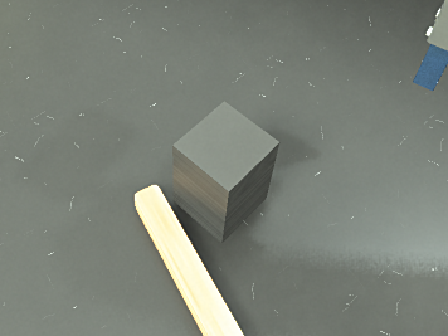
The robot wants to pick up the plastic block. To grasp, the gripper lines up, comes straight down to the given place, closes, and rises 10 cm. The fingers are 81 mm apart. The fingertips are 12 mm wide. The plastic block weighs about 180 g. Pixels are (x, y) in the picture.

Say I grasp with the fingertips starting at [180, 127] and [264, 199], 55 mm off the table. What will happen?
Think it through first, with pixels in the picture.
Way in: clear.
The fingers overlap it by 23 mm from their tips.
Width at the pads: 49 mm
Once gripped, the pads press on it head-on.
Weight: about 180 g
Center of mass: [223, 173], 2 mm horizontally from the middle of where it's gripped
The pads can hold that.
Answer: It's held firmly, and lifts cleanly.
